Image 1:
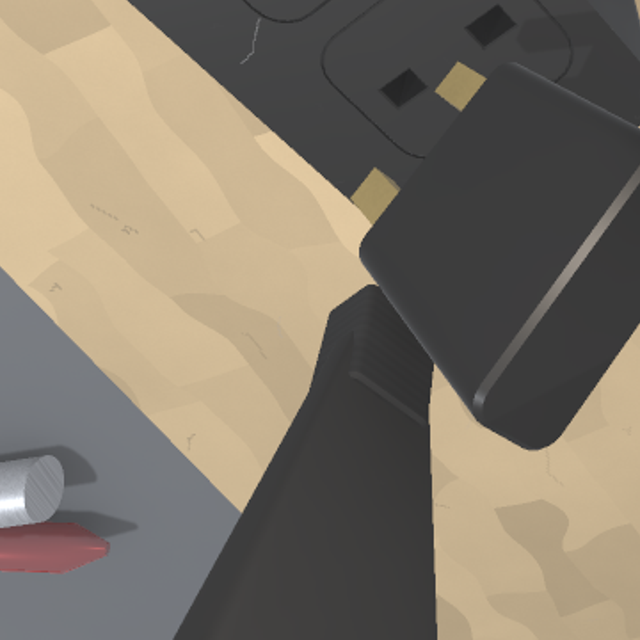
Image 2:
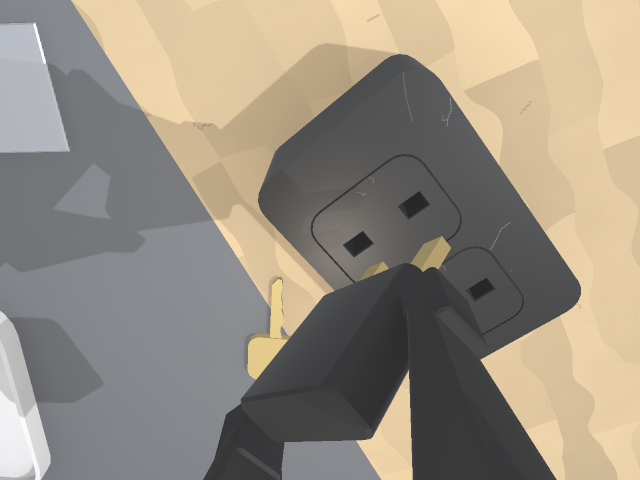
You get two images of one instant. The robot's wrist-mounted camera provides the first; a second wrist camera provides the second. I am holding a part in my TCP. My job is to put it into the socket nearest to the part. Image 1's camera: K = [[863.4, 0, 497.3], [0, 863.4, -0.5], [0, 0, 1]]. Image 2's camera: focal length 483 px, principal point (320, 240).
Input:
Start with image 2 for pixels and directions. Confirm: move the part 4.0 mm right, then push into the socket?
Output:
No. That move goes the wrong way. Tilt the part's rear end 32 degrees right and 4 degrees toward the camera, pivoting on its tip. Turn it 3 degrees clockwise, as seen from its rear end. Move the part 4.0 mm left. Then slide it straight in.
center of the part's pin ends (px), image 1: (412, 134)
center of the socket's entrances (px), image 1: (446, 59)
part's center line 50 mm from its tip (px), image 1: (576, 274)
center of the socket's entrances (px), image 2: (385, 225)
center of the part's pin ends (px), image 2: (407, 257)
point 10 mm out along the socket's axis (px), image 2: (388, 239)
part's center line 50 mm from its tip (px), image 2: (312, 396)
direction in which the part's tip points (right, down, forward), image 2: [0.52, -0.56, 0.65]
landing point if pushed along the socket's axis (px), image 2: (397, 222)
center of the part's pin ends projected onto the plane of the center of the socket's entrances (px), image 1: (426, 63)
